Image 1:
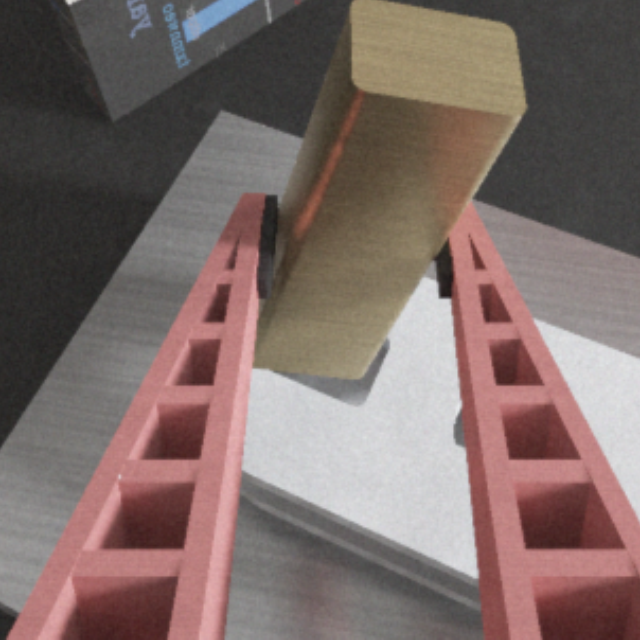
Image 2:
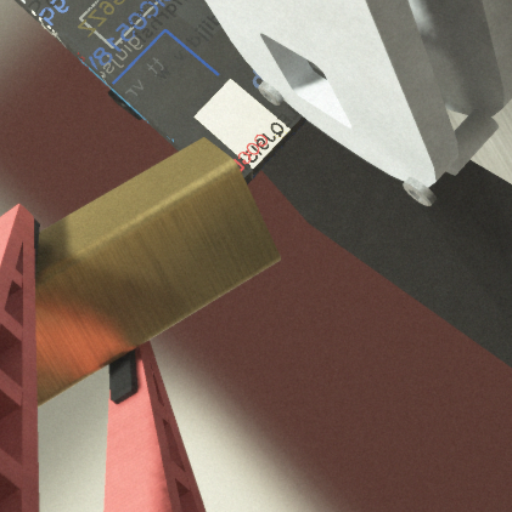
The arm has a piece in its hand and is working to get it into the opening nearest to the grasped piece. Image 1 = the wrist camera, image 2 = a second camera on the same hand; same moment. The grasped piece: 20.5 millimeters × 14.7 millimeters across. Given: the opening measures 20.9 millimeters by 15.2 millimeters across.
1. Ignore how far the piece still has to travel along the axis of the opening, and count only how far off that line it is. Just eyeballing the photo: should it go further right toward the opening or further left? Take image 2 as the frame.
It should go further left.
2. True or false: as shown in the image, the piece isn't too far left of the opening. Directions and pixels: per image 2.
True
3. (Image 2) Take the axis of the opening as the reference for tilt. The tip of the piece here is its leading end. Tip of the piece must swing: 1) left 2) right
1
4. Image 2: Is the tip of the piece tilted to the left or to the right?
The tip is tilted to the right.
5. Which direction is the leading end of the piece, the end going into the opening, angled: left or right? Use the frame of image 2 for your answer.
right
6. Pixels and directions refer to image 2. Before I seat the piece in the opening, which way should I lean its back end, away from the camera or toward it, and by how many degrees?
Away from the camera, by 6 degrees.
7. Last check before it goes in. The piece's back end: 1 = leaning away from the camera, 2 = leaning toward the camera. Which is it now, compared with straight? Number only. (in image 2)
2
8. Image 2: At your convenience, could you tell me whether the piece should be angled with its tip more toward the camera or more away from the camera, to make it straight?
Toward
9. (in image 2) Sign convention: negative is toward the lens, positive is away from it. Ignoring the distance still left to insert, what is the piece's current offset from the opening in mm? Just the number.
-4.2
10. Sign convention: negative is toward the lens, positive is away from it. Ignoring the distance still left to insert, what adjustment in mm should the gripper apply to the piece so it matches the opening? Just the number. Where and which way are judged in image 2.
4.2
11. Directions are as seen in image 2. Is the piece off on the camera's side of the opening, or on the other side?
the camera's side
